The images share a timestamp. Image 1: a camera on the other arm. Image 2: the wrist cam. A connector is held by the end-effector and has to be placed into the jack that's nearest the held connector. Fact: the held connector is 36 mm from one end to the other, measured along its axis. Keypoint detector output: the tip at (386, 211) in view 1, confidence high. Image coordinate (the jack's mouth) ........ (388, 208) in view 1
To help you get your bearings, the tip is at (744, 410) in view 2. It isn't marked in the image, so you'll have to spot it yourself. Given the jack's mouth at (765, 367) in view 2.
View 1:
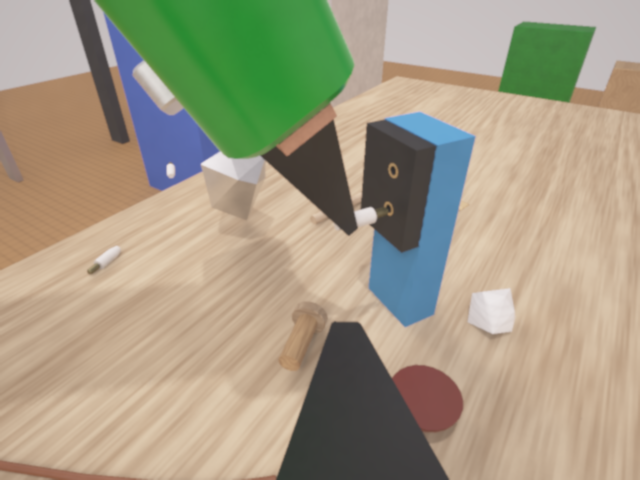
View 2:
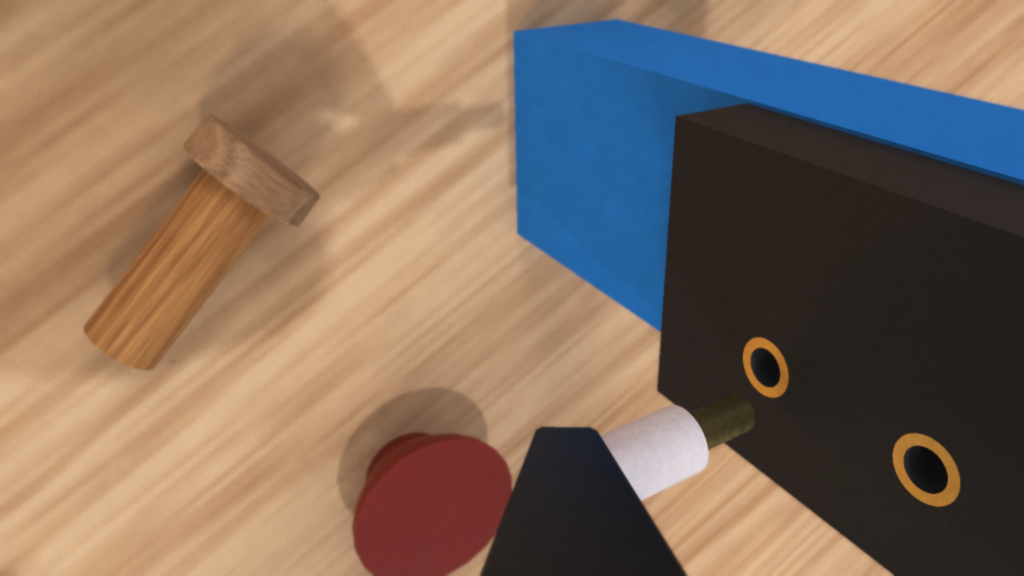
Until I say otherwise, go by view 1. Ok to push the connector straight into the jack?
No. Tilt the connector's rear end 3 degrees to the far side, pivoting on its tip. Shift the connector 1.0 mm toward the top of the picture and 4.6 mm to the far side. Then push it straight in.
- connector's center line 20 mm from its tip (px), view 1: (359, 218)
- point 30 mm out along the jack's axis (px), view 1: (347, 220)
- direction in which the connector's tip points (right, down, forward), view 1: [0.86, -0.25, 0.43]
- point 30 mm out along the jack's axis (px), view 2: (586, 432)
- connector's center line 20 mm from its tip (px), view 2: (629, 463)
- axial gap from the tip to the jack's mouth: 5.1 mm
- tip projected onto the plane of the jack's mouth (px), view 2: (771, 399)
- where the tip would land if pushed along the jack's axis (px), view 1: (393, 209)
